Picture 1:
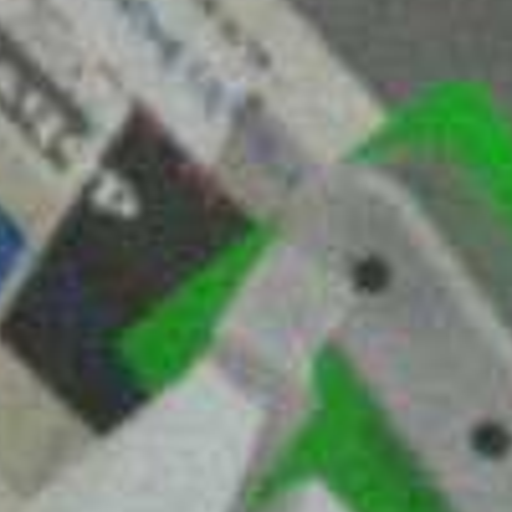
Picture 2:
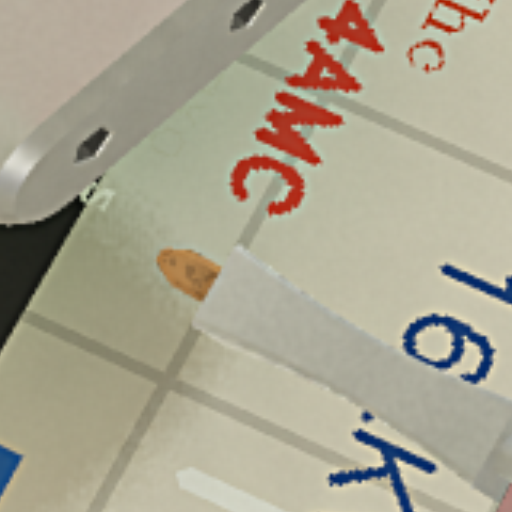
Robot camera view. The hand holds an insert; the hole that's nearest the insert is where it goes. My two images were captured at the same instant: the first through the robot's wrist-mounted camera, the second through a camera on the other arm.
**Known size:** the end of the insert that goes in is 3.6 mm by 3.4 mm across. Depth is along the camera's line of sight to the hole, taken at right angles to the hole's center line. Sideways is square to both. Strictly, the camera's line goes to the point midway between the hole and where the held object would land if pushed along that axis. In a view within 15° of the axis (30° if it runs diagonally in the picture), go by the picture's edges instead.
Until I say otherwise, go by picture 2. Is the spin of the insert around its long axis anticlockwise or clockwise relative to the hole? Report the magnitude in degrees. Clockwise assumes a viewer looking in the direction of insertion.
Can't tell exactly from this view: somewhere between 6° anticlockwise and 38° anticlockwise. I'd look again from closer, or from another side.
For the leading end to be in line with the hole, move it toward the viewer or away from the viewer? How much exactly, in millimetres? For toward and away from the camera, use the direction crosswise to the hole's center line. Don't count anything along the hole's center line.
toward, 1.5 mm
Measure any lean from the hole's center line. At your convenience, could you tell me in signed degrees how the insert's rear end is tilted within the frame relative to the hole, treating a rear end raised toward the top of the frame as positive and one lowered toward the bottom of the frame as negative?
+13°
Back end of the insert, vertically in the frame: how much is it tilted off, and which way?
13°, up
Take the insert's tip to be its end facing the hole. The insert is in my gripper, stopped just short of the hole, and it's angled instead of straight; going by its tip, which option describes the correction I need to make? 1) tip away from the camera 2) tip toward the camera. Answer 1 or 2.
2
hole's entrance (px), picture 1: x=369, y=276
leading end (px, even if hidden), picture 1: x=294, y=289
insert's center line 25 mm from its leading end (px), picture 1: x=254, y=374
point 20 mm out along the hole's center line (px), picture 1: x=293, y=315
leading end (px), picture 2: x=161, y=256
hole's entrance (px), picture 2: x=92, y=146
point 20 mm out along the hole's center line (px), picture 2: x=249, y=296
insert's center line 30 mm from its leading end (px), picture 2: x=445, y=417
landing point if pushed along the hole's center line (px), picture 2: x=76, y=173
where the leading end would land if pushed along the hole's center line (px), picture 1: x=337, y=269
